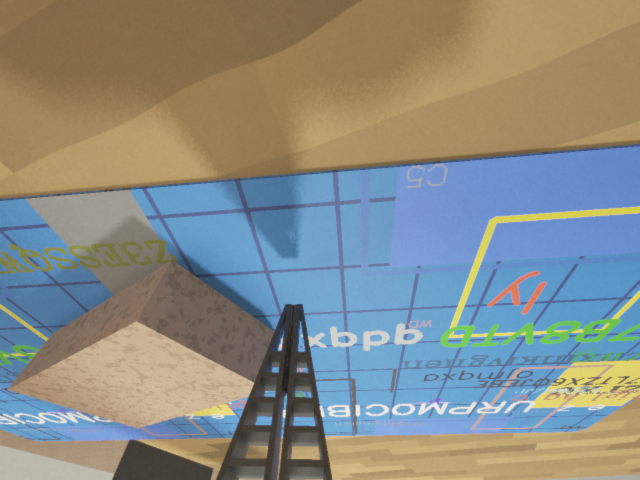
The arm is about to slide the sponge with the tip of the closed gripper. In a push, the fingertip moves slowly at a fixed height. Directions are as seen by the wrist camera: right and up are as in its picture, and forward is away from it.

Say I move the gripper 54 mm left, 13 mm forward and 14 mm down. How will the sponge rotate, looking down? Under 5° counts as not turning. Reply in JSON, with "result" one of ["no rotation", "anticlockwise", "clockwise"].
{"result": "anticlockwise"}
